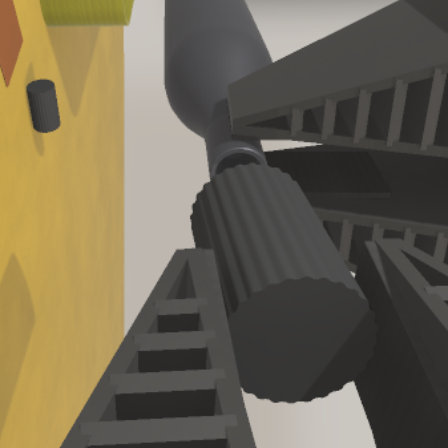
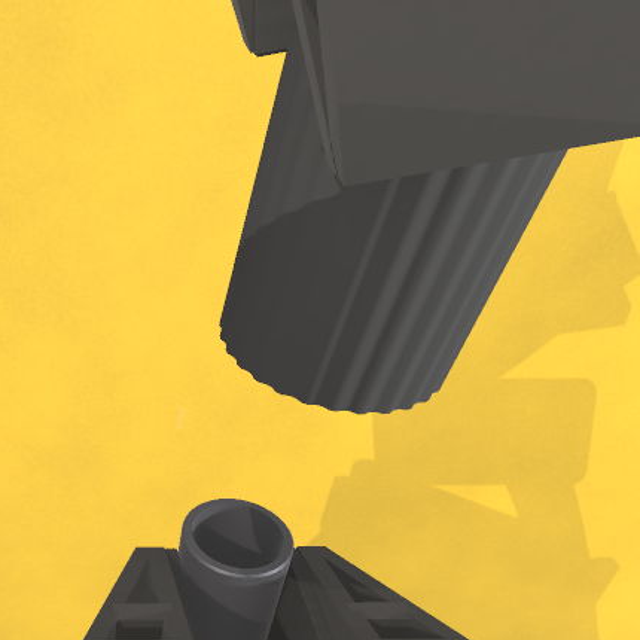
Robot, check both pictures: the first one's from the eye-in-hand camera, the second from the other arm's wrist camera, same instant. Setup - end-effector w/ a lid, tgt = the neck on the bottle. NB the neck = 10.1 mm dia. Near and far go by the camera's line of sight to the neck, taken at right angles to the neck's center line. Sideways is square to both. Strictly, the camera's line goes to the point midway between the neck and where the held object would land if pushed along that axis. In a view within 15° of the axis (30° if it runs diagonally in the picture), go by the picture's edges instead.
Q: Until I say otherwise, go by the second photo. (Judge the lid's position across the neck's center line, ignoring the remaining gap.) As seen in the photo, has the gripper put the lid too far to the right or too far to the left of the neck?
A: It has put it too far to the right.

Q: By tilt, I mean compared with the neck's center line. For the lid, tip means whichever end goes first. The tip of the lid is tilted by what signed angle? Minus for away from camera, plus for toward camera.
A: -3°

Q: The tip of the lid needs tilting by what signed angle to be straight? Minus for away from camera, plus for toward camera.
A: +3°

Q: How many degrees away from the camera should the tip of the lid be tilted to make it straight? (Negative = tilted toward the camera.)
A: -3°

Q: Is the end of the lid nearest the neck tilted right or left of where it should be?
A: left

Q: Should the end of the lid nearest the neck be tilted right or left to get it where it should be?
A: right

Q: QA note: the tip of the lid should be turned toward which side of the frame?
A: Right

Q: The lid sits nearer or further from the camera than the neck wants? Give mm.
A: Further, 2 mm.
